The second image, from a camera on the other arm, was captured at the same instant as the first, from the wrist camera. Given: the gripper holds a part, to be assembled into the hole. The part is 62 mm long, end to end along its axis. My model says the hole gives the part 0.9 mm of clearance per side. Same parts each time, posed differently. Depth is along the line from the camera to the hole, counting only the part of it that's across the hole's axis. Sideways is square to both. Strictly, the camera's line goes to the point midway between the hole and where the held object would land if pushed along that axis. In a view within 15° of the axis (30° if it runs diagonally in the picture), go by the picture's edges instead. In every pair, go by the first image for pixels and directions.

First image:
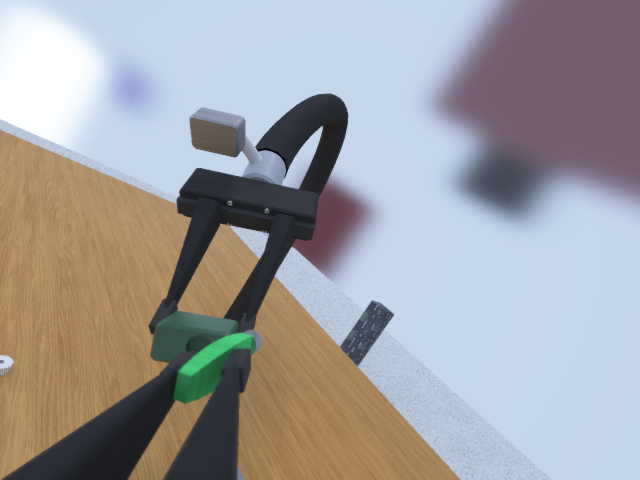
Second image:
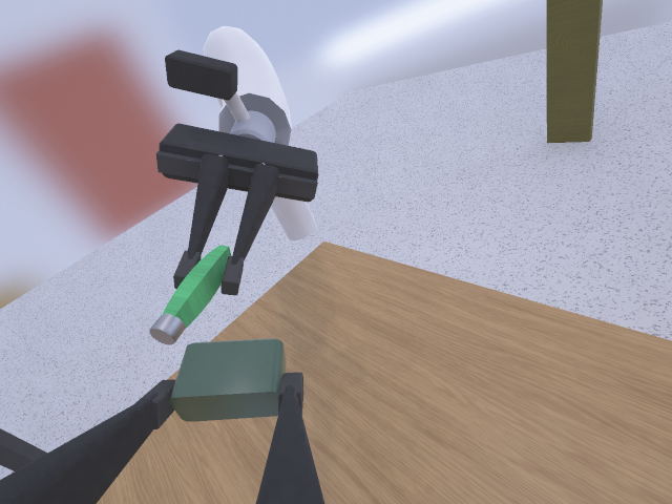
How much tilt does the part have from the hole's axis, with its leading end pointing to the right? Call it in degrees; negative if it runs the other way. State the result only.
17
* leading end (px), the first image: (252, 340)

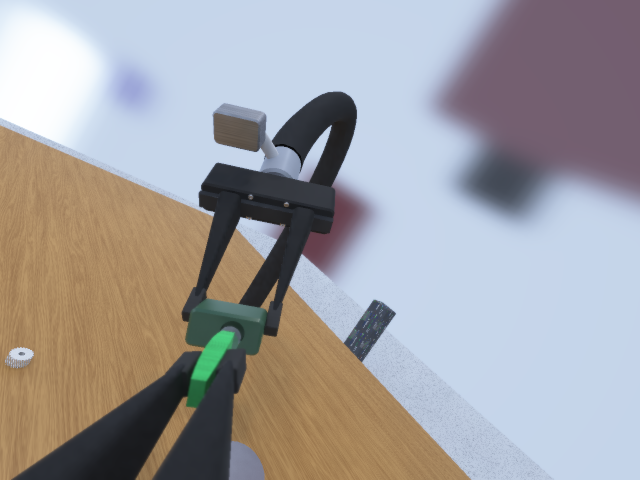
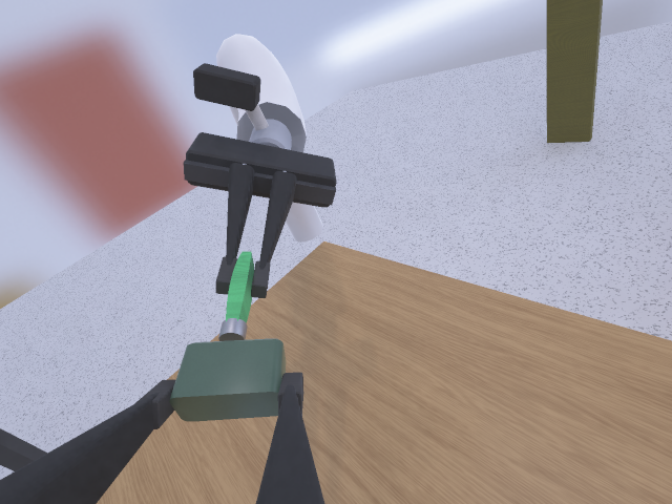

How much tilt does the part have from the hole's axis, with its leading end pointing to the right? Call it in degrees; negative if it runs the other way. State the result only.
0

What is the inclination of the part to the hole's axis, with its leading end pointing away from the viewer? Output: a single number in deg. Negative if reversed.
0
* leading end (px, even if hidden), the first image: (229, 337)

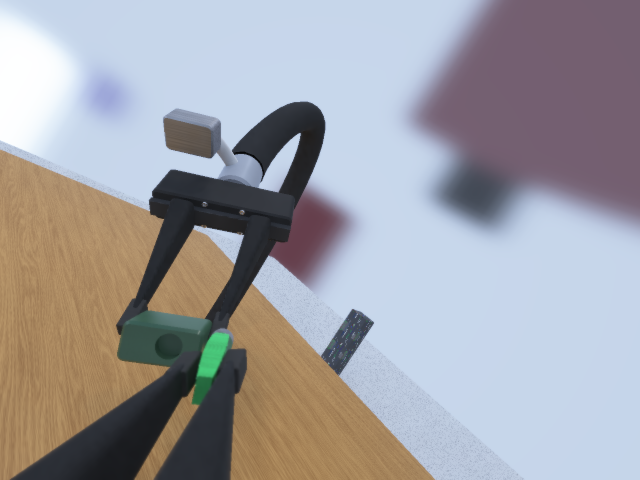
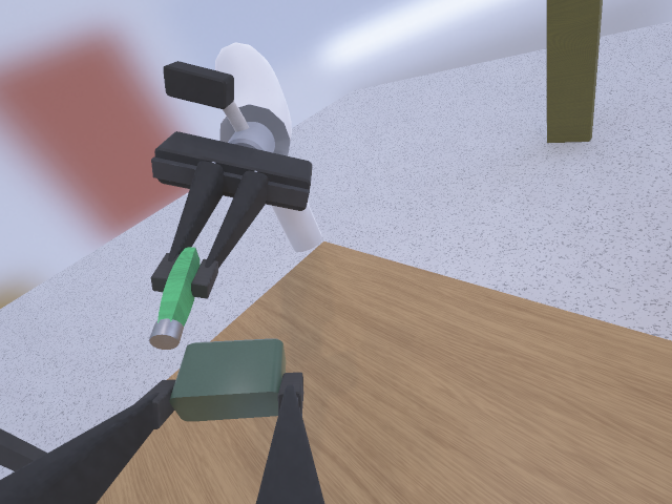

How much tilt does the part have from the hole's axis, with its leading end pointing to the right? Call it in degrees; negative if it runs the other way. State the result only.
-2

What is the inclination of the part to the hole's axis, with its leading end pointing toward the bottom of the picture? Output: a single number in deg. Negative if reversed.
0
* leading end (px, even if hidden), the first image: (222, 339)

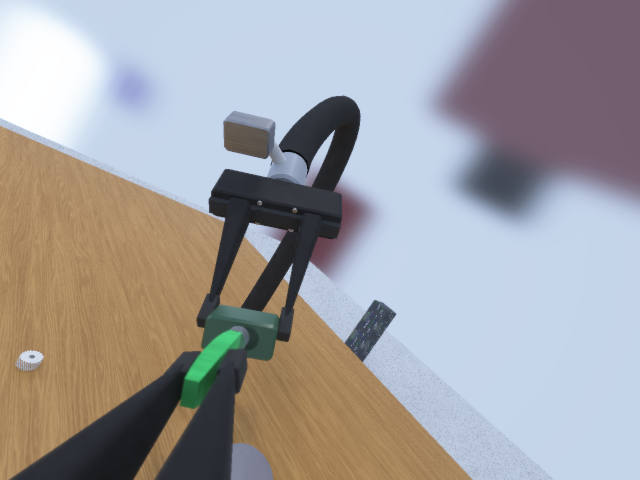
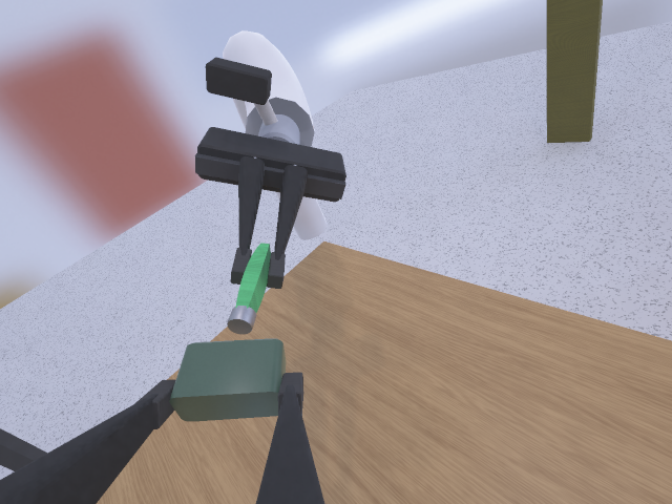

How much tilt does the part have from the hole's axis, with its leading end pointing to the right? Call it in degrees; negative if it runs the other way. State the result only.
6

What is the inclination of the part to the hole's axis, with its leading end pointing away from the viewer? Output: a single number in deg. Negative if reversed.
-3
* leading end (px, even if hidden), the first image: (238, 336)
